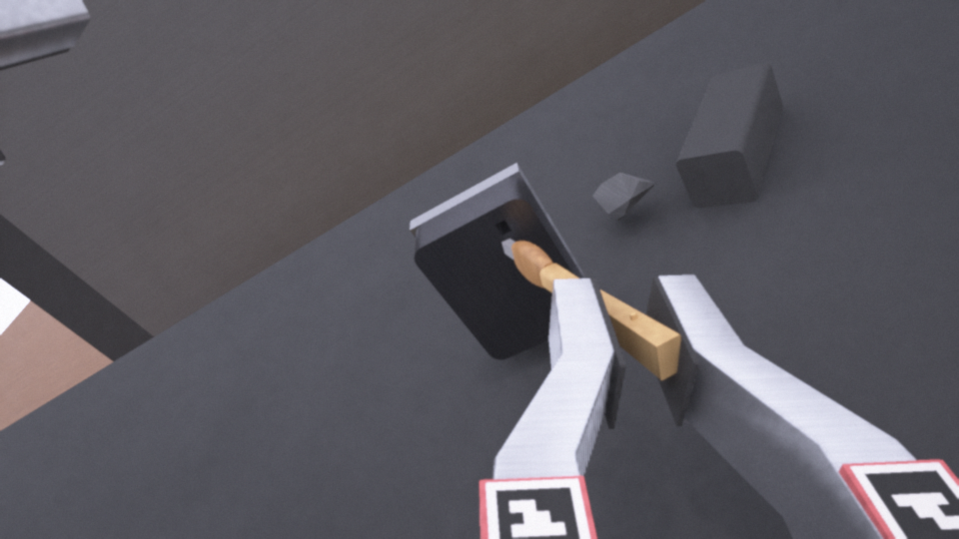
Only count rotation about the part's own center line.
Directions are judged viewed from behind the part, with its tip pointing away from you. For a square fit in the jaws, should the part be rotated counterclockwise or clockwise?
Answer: Clockwise
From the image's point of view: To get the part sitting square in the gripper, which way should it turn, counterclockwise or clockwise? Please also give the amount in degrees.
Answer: Clockwise, 13.9 degrees
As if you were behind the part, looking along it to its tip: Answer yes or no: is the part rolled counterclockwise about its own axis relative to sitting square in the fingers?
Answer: Yes
